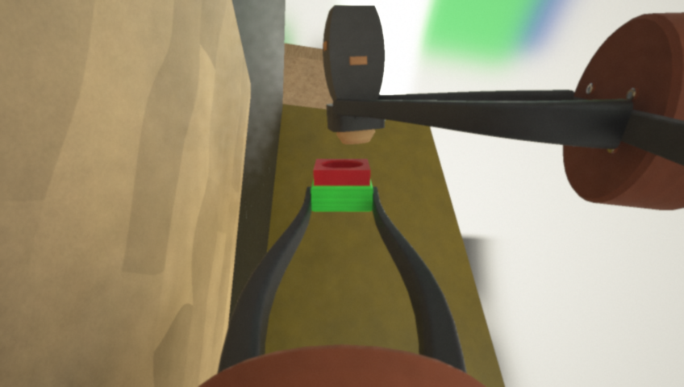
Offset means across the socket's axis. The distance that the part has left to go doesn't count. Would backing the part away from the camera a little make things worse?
Yes

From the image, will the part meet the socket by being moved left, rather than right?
Yes

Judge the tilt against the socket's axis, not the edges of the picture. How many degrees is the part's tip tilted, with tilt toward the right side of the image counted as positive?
3°
